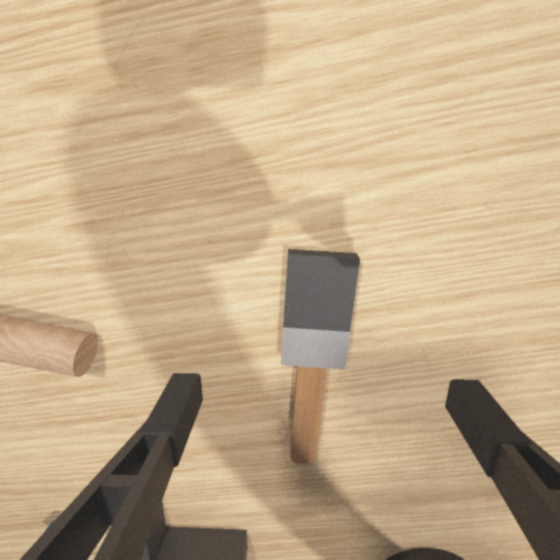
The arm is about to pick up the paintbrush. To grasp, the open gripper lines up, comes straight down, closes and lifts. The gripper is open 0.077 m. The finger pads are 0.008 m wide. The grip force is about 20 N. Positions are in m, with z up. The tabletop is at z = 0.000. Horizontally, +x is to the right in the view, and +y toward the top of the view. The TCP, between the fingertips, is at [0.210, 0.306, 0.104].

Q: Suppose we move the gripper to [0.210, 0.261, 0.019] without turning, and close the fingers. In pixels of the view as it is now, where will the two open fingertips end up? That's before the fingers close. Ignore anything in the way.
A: [243, 361] and [373, 364]

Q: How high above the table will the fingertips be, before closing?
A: 0.019 m

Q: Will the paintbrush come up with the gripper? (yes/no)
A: no
